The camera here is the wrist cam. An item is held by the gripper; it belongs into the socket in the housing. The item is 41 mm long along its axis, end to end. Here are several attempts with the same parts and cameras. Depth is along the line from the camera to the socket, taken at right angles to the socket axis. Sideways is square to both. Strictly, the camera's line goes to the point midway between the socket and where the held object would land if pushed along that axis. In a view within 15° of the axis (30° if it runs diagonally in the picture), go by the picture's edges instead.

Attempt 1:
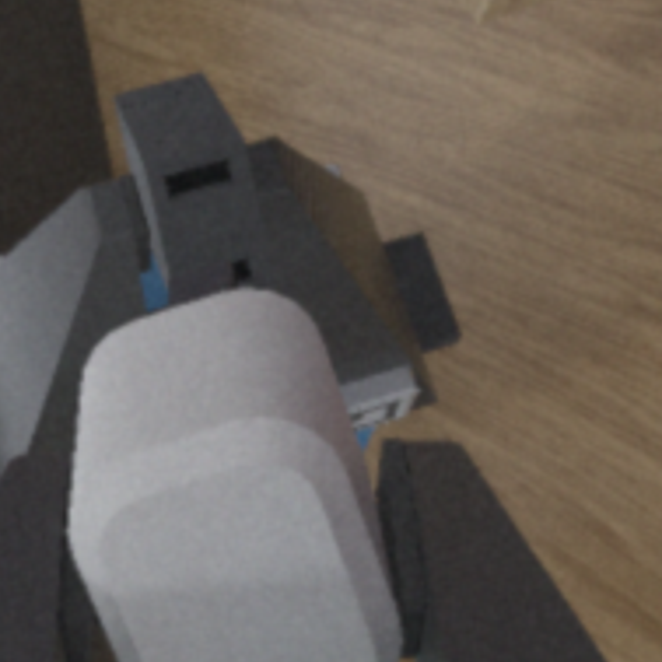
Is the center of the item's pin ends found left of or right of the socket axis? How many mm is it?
Left, 3 mm
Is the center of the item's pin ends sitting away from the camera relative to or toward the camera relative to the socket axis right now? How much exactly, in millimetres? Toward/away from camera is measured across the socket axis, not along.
Toward, 2 mm
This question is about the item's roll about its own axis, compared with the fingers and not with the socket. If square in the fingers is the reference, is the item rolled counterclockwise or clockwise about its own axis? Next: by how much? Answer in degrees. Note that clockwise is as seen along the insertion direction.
Counterclockwise, 18.1°
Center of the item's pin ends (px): (221, 327)
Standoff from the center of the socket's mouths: 24 mm

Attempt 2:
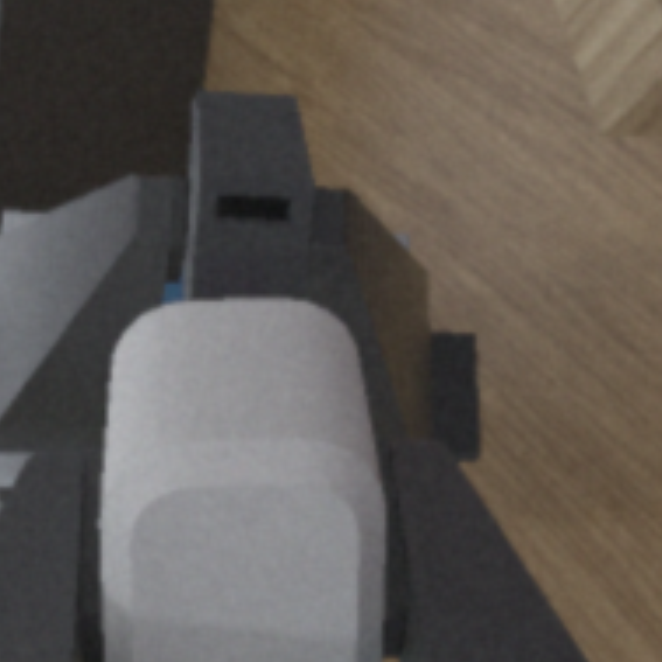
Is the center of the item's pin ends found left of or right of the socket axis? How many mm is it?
Left, 2 mm
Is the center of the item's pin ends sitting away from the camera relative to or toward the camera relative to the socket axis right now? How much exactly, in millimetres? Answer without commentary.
Away, 2 mm
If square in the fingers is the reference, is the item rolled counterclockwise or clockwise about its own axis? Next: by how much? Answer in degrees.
0.0°
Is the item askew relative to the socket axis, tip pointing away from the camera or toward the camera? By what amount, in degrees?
Toward, 2.2°
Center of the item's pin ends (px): (230, 318)
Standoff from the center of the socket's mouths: 7 mm

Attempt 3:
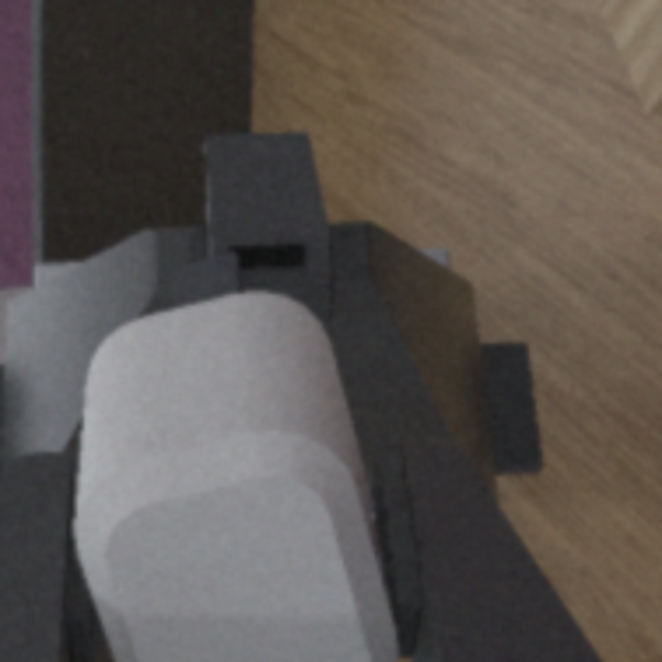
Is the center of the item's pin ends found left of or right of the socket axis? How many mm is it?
Left, 5 mm
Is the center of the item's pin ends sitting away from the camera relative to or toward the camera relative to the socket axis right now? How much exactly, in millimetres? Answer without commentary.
Toward, 1 mm
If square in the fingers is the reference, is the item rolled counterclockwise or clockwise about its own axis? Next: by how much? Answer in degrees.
Counterclockwise, 14.2°
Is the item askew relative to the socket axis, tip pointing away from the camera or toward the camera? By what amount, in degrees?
Toward, 2.2°
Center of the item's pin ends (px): (222, 318)
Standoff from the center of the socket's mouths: 2 mm
